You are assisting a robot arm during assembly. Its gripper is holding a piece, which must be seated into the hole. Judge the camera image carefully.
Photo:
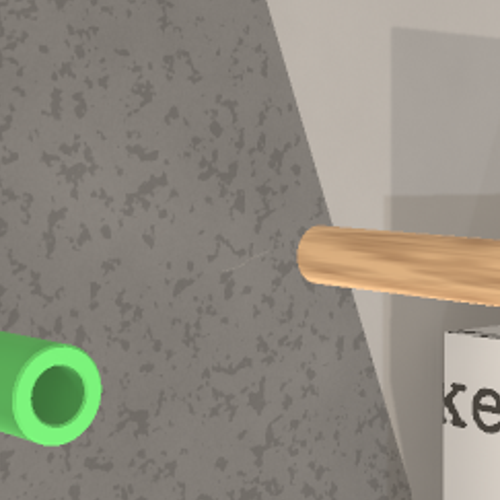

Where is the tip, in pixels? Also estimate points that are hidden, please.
(318, 254)

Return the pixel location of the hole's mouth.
(59, 395)

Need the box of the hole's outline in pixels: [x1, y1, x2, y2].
[32, 365, 85, 425]

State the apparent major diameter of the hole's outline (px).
61 px

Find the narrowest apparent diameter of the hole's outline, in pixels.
51 px

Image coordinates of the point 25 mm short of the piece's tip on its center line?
(492, 272)

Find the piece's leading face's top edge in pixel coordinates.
(323, 225)

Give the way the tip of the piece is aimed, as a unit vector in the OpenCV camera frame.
[-0.70, -0.02, 0.71]

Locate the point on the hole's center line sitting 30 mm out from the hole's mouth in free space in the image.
(185, 427)

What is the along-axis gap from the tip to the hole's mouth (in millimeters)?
49.8 mm

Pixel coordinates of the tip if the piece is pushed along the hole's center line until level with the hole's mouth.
(85, 236)

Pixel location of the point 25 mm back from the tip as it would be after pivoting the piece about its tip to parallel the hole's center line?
(486, 267)

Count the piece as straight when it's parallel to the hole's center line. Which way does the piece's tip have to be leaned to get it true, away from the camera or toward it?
Away

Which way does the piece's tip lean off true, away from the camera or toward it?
Toward

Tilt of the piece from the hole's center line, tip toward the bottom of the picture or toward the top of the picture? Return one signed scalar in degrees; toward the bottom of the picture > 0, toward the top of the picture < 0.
-1

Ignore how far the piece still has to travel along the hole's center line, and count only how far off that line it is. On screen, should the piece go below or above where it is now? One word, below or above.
below

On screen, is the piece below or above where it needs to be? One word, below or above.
above
